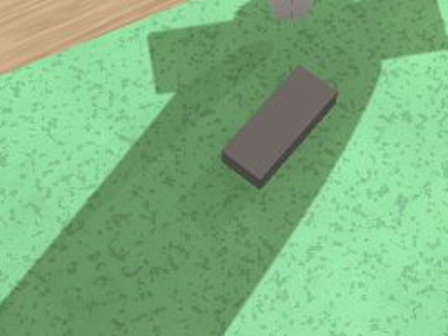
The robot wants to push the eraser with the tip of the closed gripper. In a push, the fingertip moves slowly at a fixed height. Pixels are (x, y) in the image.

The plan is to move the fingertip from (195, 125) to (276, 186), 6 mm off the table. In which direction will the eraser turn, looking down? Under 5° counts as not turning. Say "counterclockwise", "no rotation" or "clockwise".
counterclockwise
